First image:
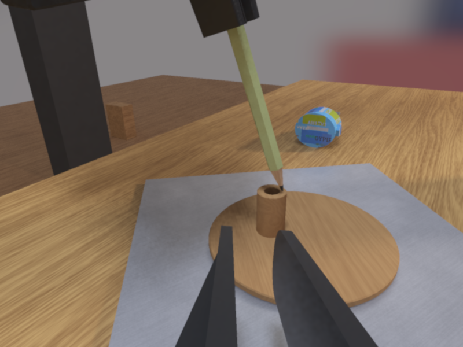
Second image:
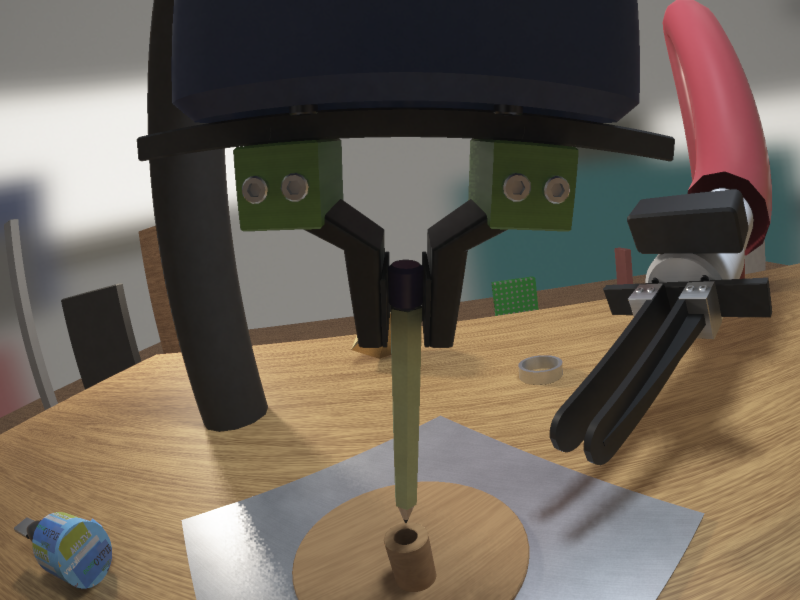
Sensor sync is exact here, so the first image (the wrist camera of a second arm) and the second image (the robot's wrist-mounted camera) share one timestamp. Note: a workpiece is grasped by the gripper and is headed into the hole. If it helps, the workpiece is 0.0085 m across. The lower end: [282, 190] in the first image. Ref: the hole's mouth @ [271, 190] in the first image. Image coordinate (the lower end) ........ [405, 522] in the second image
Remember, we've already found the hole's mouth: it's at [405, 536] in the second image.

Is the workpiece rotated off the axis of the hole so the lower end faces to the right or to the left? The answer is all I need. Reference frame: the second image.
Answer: Left
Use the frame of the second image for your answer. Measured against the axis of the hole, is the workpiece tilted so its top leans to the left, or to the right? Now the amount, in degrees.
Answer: Right, 7°
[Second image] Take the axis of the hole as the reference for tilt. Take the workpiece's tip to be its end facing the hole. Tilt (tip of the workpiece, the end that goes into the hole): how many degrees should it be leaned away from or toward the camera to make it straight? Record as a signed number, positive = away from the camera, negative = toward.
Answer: -16°
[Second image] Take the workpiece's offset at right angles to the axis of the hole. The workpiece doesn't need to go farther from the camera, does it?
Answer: No, it doesn't.
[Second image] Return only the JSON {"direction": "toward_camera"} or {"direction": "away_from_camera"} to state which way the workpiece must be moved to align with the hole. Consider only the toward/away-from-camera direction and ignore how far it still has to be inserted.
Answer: {"direction": "toward_camera"}
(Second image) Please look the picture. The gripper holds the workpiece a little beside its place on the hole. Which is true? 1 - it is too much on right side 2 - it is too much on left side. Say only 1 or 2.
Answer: 1
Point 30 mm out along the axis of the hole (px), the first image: [273, 141]
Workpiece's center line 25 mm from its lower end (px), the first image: [271, 151]
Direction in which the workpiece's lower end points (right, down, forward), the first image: [0.31, 0.85, 0.42]
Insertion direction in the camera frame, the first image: [0.02, 0.91, 0.42]
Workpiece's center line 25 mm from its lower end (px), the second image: [405, 485]
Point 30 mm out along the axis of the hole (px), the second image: [391, 477]
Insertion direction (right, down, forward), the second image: [0.16, 0.98, 0.15]
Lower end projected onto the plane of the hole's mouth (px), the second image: [406, 525]
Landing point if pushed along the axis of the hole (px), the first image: [282, 193]
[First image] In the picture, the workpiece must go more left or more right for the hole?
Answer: More left
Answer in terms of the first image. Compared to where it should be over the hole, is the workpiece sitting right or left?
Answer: right
